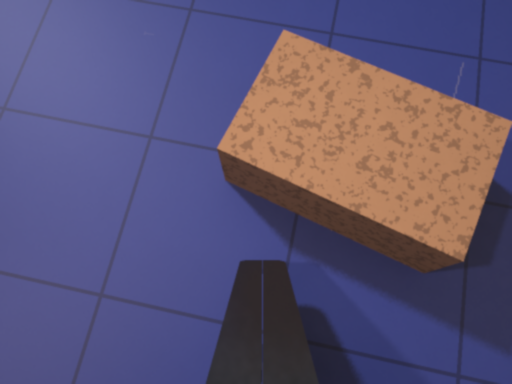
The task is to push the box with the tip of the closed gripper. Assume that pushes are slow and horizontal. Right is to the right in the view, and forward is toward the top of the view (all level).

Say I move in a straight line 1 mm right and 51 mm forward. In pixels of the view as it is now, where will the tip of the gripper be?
[265, 102]

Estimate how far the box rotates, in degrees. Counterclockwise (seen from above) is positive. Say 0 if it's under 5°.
-35

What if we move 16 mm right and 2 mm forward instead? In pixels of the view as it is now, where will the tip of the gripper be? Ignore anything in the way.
[319, 259]

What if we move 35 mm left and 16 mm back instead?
[133, 327]

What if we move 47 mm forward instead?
[261, 114]

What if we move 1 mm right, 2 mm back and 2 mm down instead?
[265, 273]

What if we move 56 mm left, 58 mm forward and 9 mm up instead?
[74, 67]

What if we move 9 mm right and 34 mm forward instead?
[290, 151]
